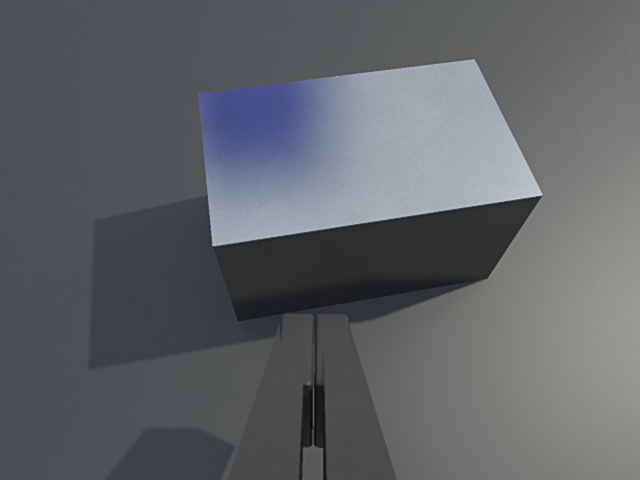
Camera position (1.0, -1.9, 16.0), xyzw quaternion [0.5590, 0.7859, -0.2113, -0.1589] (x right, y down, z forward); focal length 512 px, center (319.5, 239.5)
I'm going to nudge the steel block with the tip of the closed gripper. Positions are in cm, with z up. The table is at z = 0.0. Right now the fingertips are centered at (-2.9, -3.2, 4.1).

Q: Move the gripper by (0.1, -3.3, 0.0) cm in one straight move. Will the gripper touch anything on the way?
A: No

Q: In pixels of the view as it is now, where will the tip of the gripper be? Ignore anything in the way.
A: (187, 304)

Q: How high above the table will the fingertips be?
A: 4.1 cm

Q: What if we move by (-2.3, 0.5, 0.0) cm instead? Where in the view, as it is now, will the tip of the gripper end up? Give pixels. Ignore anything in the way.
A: (362, 267)

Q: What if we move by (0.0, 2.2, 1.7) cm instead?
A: (415, 348)

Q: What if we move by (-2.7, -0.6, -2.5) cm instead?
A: (324, 286)

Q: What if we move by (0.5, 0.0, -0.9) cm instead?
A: (306, 374)

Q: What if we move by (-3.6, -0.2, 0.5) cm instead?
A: (352, 211)
